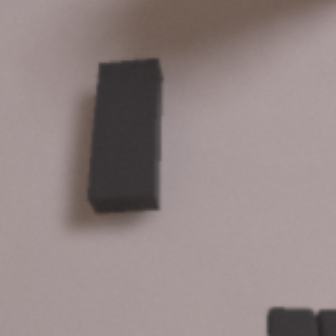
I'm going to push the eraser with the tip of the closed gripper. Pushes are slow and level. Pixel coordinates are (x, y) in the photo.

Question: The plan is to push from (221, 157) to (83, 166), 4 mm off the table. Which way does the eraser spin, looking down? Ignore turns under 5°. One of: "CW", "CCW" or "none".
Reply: CW
